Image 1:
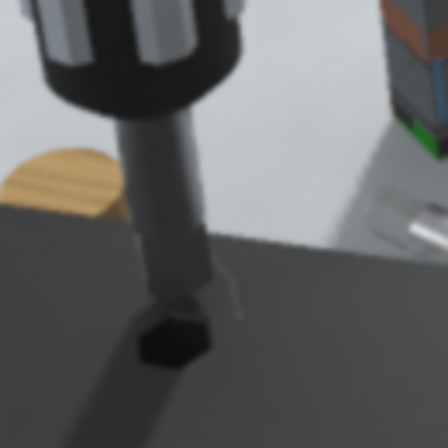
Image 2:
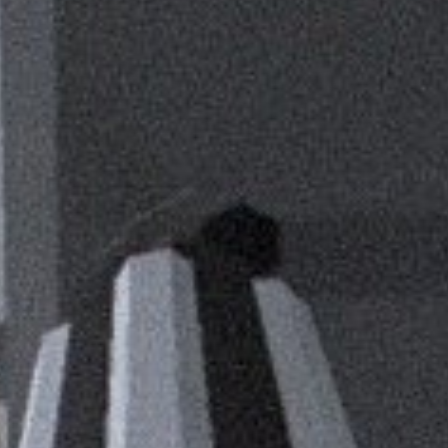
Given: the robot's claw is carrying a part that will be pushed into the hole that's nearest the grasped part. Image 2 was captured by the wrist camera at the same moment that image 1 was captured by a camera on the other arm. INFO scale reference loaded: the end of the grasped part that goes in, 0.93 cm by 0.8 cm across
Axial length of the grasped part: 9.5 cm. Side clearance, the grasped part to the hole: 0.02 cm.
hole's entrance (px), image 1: (174, 340)
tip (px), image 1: (178, 279)
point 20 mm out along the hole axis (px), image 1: (150, 214)
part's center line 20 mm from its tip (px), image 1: (157, 149)
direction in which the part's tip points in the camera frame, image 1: [0.04, 0.86, 0.52]
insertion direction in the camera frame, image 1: [0.05, 0.83, 0.55]
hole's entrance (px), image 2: (240, 245)
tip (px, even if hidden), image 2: (174, 271)
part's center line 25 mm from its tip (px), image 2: (179, 339)
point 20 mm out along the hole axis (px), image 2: (260, 294)
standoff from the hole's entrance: 3 mm
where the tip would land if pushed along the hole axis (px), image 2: (172, 265)
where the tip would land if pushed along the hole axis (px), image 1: (181, 297)
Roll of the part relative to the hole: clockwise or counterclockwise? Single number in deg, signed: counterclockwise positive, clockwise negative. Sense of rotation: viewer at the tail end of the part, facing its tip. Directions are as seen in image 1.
6
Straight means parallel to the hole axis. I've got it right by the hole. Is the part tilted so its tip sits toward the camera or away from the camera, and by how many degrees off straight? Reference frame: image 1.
Tip toward the camera, 2°
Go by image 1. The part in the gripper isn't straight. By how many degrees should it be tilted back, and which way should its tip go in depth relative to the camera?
2°, tip away from the camera
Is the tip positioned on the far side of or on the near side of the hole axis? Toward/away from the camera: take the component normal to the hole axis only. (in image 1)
far side
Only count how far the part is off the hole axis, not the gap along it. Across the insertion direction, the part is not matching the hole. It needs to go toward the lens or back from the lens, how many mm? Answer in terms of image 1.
Toward the lens, 7 mm.
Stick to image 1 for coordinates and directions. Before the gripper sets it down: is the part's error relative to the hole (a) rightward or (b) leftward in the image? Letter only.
a
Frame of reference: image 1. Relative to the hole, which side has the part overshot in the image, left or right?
Right
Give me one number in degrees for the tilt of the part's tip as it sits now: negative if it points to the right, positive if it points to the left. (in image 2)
-2°
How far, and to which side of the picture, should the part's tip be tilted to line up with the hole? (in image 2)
2° to the left
